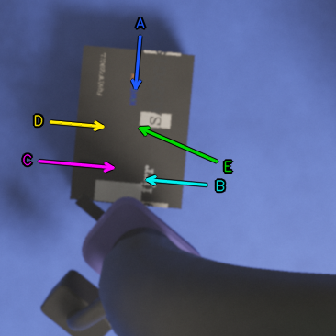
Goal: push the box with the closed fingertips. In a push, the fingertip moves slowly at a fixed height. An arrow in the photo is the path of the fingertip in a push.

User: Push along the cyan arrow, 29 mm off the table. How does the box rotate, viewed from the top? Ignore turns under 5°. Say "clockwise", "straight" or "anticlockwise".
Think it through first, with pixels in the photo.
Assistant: The push goes from (206, 184) to (147, 179).
In the photo, it goes mostly left.
The center of mass is at (132, 127).
The push's line passes below the center of mass.
Pushing left, below the center of mass, turns it clockwise.
Answer: clockwise
